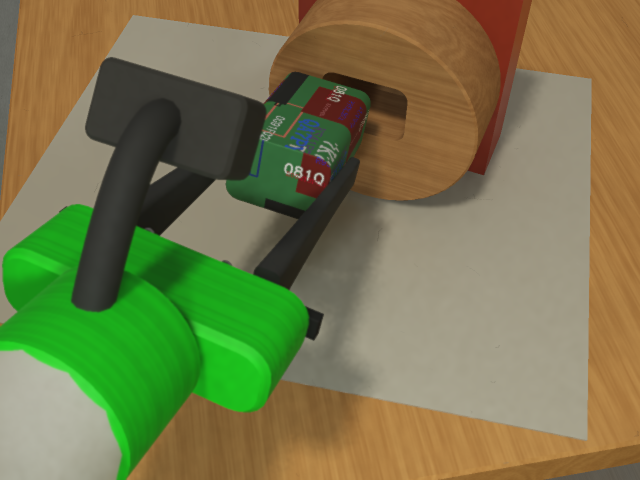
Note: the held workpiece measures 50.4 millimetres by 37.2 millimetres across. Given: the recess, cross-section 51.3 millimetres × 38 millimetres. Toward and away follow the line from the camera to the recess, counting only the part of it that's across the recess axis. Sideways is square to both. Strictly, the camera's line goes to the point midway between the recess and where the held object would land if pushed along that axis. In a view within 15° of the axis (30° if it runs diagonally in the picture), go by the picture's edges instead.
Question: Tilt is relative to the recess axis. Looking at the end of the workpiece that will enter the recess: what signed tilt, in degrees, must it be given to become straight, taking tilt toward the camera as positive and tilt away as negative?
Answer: 17°
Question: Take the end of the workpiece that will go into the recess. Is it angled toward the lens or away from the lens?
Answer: Away from the lens
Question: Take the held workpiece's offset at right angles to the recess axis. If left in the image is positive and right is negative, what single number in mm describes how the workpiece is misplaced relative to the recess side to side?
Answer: +18.1 mm
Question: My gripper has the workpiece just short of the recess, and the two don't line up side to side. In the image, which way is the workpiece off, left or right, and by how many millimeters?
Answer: Left, 18.1 mm
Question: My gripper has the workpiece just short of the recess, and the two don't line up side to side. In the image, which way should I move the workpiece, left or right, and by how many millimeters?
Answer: Right, 18.1 mm
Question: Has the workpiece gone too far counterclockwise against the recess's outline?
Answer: No
